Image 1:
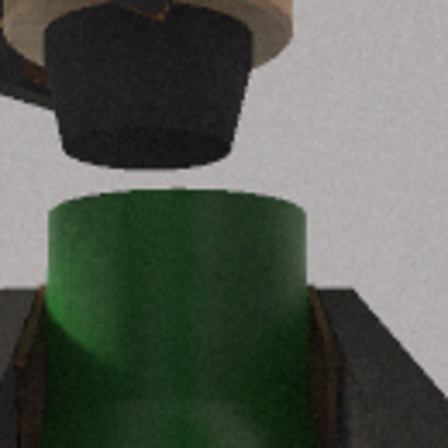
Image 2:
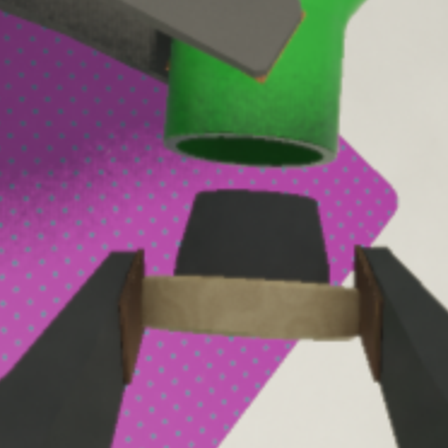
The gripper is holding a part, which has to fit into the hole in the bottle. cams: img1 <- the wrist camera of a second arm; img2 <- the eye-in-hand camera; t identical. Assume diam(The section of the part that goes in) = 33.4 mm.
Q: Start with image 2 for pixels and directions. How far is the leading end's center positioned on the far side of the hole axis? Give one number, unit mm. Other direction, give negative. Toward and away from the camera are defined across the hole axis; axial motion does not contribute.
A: -4.8
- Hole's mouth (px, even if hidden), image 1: (177, 214)
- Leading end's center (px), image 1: (147, 150)
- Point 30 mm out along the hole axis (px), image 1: (176, 29)
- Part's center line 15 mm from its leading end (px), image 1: (148, 60)
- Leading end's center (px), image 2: (256, 198)
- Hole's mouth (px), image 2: (249, 152)
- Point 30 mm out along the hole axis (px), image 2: (239, 286)
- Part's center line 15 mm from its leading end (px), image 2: (252, 267)
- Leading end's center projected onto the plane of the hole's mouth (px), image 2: (259, 149)
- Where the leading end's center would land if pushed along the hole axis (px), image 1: (146, 217)
